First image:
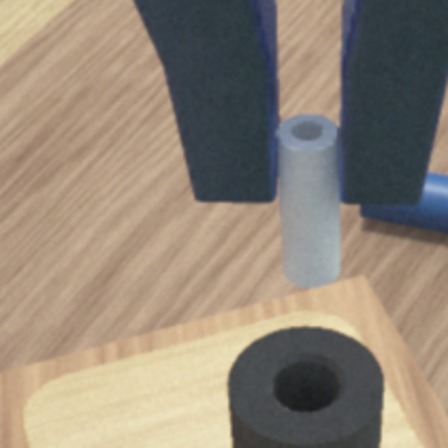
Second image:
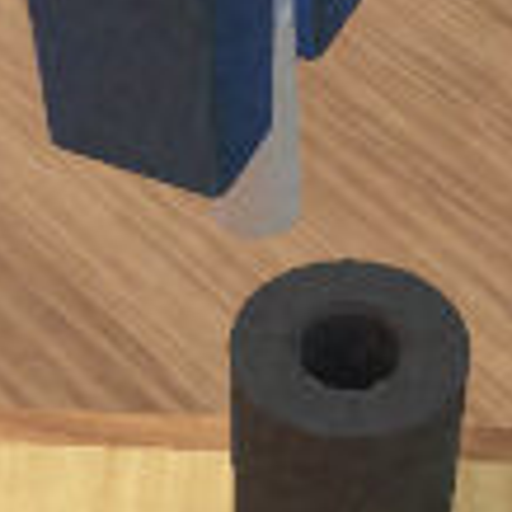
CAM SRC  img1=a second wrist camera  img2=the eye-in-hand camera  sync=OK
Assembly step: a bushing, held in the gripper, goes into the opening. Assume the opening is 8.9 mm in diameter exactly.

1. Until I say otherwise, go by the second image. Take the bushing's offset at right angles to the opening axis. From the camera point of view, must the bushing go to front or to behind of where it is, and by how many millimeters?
To front, 4 mm
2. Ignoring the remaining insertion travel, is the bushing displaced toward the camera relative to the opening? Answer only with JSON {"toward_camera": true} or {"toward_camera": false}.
{"toward_camera": false}
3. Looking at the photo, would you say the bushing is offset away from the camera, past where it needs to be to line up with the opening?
Yes
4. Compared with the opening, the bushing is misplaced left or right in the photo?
Left
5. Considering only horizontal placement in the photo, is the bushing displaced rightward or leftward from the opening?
It's displaced leftward.
